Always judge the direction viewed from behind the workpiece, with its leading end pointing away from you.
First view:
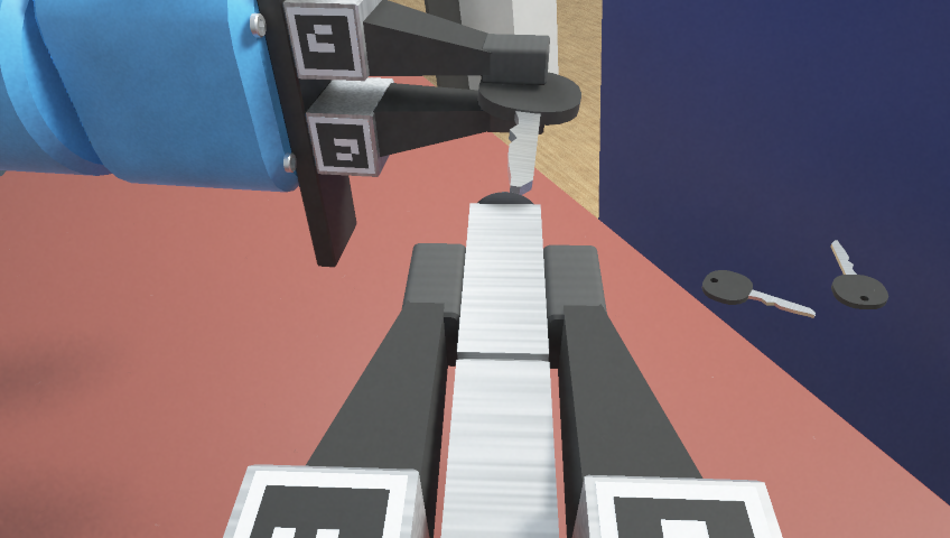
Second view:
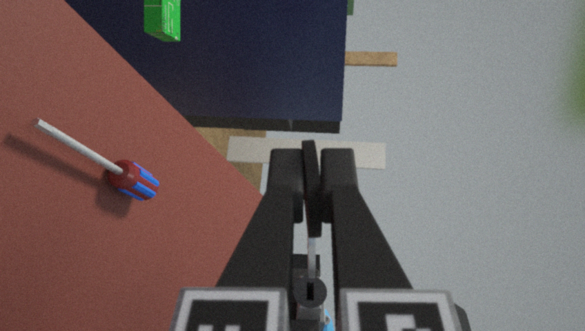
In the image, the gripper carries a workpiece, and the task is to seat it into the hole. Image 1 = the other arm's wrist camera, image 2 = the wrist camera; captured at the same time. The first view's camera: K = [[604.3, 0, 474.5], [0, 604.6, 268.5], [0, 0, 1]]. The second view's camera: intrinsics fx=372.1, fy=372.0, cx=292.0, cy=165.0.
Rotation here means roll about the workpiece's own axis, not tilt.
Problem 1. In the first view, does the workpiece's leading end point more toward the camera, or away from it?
Toward

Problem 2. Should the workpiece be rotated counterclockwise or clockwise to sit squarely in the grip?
Clockwise
